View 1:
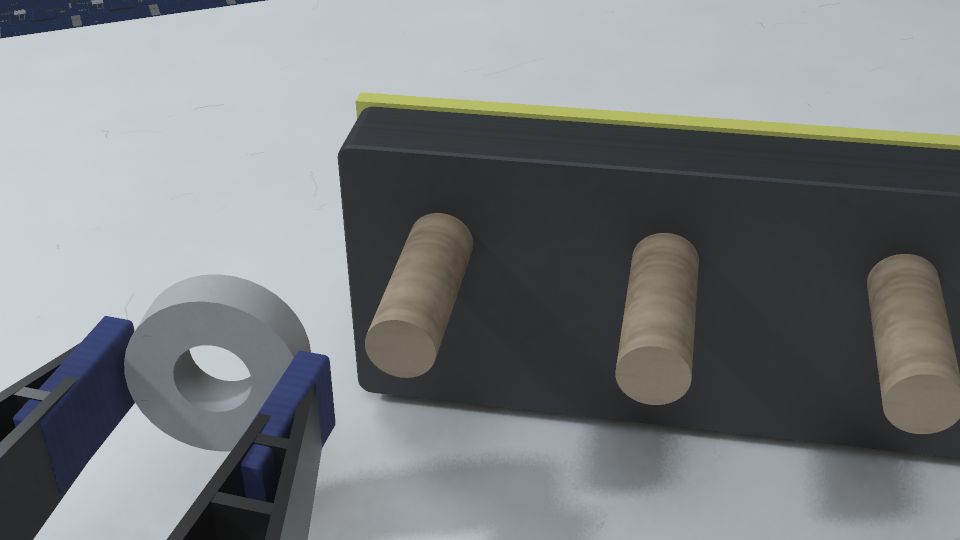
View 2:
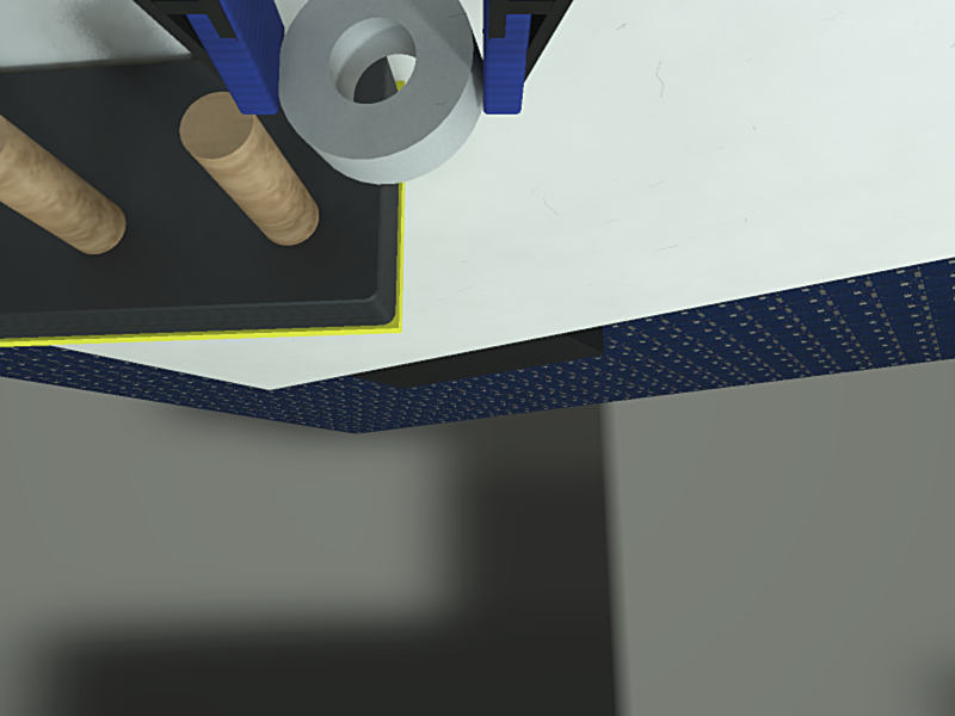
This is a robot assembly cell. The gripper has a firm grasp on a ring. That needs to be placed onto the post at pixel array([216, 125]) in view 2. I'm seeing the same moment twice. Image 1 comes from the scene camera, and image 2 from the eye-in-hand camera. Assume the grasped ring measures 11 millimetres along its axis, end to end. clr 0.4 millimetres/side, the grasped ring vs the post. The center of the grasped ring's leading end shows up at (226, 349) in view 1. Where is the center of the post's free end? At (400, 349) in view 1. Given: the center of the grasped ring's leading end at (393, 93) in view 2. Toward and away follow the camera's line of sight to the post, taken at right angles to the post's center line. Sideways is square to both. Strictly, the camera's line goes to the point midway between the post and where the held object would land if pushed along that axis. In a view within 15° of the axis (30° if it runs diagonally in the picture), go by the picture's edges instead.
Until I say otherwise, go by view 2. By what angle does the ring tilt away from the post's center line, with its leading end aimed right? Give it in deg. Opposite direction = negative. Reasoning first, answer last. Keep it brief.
Leading end at (393, 93)
10 mm back along its center line: (374, 64)
If it were straight, that would be at (381, 58)
The difference has a component of 8.9 px left
At about 5.7 px/mm, that's 8.9 / 5.7 = 1.6 mm
Its back end leans asin(1.6 / 10) = 9° that way, so its leading end points right
Final answer: 9
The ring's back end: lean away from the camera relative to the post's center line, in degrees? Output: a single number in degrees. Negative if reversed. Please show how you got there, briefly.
Leading end at (393, 93)
10 mm back along its center line: (374, 64)
If it were straight, that would be at (381, 58)
The difference has a component of 2.2 px toward the camera
At about 4.85 px/mm, that's 2.2 / 4.85 = 0.5 mm
Its back end leans asin(0.5 / 10) = 3° that way, so its leading end points away from the camera
Final answer: -3
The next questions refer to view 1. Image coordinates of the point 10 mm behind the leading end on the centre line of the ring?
(214, 375)
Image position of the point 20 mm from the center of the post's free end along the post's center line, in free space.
(375, 413)
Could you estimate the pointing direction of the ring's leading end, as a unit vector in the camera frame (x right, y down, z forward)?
[0.07, -0.47, 0.88]
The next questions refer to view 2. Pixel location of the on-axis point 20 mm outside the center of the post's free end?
(162, 57)
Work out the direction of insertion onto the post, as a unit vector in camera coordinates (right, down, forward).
[0.09, 0.25, 0.96]
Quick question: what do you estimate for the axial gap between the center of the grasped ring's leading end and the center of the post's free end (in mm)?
3.9 mm
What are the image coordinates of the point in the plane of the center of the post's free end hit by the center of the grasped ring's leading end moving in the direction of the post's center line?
(397, 106)
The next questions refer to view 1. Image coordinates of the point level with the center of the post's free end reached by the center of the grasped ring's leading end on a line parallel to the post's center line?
(233, 337)
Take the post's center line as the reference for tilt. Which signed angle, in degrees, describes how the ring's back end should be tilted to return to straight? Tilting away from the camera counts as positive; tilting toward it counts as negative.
+9°
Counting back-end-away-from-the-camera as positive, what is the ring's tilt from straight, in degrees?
-9 degrees
